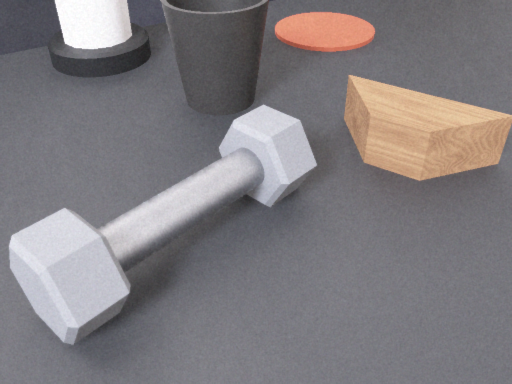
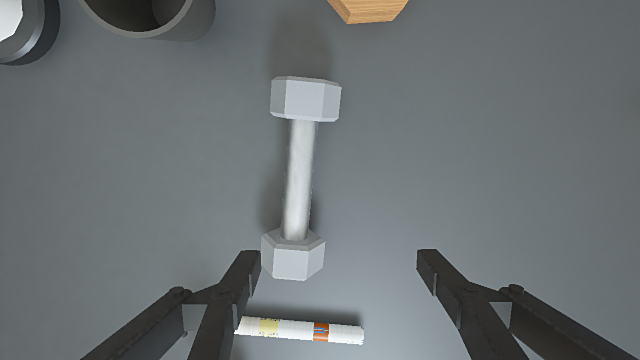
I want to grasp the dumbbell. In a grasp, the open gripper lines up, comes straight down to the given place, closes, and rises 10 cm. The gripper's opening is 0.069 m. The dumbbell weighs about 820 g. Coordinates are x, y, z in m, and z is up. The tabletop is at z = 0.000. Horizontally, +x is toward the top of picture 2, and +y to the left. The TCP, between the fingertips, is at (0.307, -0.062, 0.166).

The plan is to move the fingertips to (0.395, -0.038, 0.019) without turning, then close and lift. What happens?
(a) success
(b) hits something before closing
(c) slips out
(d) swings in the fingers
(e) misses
c
